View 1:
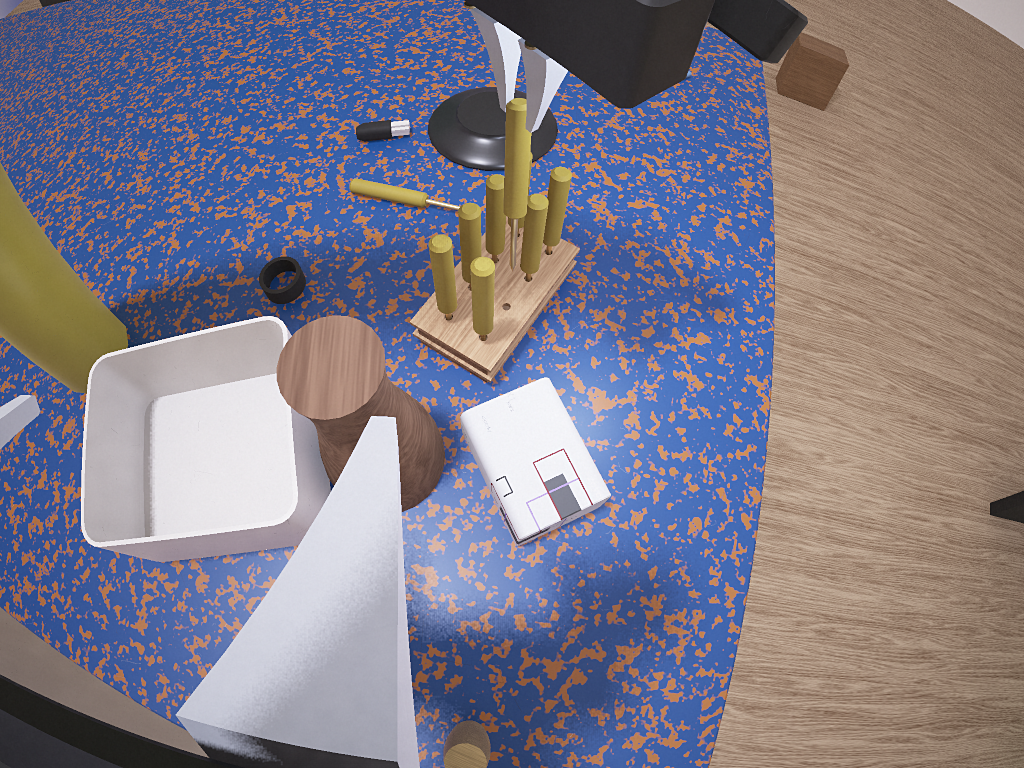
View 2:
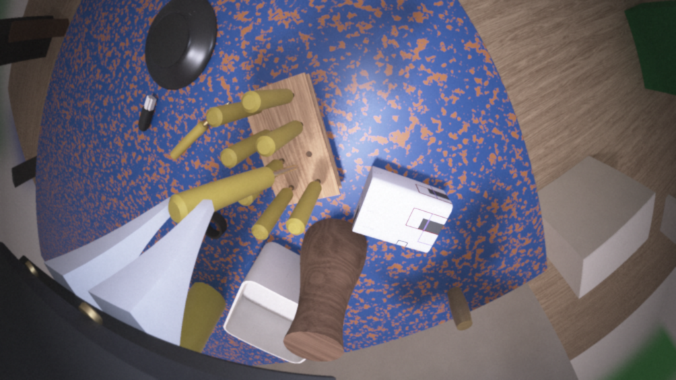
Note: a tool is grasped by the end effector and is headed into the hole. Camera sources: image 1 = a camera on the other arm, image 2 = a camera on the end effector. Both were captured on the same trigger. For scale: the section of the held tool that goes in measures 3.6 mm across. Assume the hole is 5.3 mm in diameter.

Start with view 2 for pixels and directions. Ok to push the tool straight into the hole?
No. Swing the tool's tail end 11 degrees right and 9 degrees down in the image, pivoting on its tip. Move the tool 0.11 cm left and 0.19 cm down in the image. Then guide it straight in.
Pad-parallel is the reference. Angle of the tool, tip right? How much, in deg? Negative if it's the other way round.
+15
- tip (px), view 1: (512, 271)
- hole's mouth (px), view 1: (506, 306)
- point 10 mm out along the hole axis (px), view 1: (507, 298)
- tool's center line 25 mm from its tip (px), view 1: (514, 235)
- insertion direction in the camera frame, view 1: [-0.04, 0.39, 0.92]
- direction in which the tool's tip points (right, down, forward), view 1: [-0.03, 0.60, 0.80]
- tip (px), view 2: (298, 165)
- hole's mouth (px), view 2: (309, 154)
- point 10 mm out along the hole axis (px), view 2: (306, 157)
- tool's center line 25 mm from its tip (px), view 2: (279, 172)
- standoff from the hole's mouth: 3.80 cm
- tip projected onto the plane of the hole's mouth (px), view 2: (310, 151)
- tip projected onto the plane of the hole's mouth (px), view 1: (510, 306)
